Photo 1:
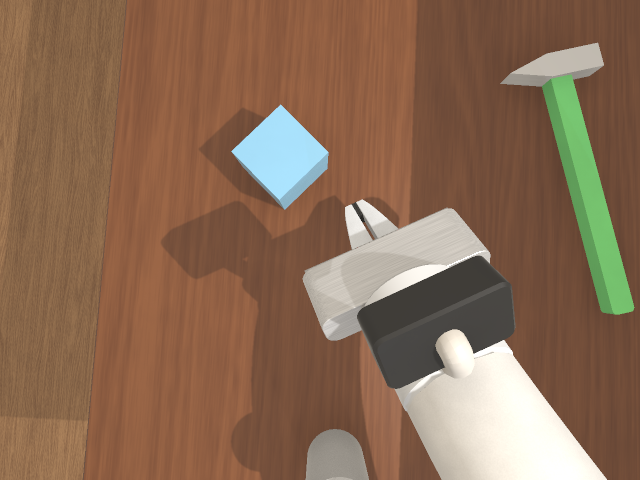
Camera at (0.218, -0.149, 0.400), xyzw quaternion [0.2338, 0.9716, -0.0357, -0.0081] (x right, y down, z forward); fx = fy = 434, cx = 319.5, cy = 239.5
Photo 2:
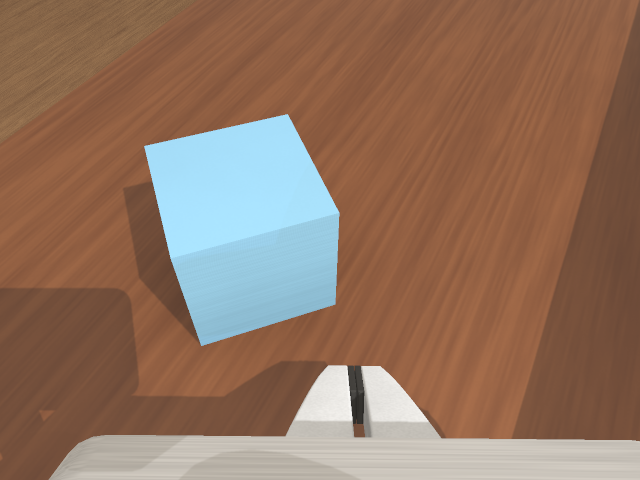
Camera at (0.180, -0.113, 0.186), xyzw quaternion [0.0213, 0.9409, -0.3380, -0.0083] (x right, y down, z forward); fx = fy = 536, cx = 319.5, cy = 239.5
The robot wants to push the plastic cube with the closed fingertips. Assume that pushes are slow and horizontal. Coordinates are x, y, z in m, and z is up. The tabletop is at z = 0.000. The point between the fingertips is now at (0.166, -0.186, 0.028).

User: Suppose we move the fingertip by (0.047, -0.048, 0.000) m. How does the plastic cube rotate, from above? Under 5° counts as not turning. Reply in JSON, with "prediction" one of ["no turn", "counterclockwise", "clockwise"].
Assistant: {"prediction": "clockwise"}

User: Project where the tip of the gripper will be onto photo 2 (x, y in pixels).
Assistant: (215, 263)

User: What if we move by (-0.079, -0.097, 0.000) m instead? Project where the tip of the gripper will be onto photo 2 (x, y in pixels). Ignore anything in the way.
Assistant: (516, 162)

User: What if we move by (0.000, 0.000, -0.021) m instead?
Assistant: (350, 406)
